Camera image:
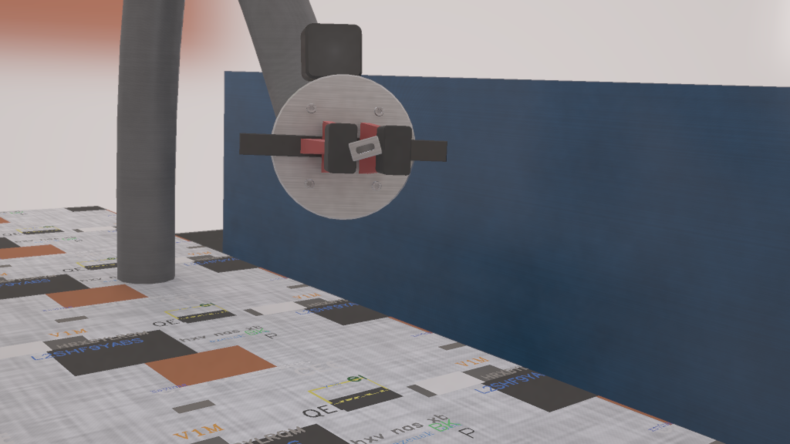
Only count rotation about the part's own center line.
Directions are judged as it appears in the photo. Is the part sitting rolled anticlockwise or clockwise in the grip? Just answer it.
Anticlockwise
